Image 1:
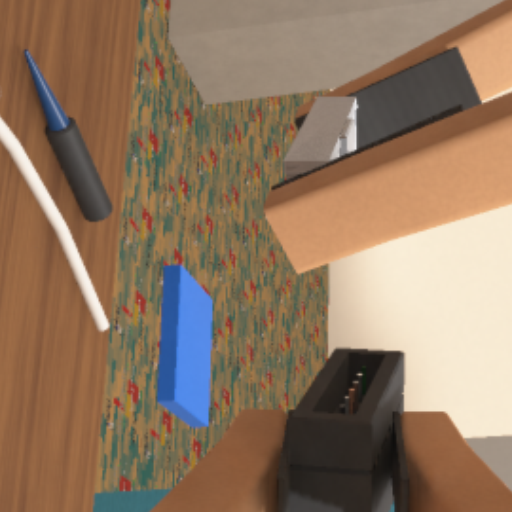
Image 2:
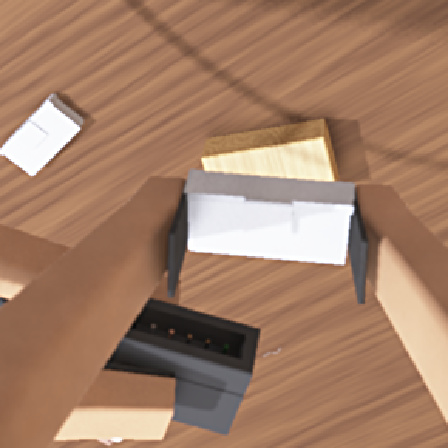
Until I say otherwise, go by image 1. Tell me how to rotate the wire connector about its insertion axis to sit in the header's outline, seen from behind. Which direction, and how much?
Clockwise, 2.0 degrees

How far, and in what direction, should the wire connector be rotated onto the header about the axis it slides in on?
2.0 degrees clockwise

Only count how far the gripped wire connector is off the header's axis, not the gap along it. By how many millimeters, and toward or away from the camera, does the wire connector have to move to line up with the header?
15 mm toward the camera.

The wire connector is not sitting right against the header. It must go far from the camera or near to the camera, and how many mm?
Near to the camera, by 15 mm.

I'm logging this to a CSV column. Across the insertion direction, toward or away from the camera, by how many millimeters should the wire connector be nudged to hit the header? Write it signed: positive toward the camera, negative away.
15

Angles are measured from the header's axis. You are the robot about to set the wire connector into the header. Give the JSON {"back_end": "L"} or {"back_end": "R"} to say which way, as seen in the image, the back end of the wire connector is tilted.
{"back_end": "L"}

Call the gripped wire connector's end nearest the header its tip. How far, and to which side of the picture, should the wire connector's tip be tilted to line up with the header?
2.7° to the left

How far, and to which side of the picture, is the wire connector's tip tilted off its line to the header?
2.7° to the right

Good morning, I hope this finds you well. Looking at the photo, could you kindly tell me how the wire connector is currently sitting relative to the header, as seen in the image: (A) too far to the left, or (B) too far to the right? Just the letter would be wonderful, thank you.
A

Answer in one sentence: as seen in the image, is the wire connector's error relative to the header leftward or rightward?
Its error is leftward.

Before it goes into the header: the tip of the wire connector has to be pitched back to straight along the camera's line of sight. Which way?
Toward the lens

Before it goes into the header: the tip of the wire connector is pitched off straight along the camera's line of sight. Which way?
Away from the lens

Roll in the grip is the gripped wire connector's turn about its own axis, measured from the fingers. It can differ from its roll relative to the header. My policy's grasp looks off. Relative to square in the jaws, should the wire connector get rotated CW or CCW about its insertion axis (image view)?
CCW
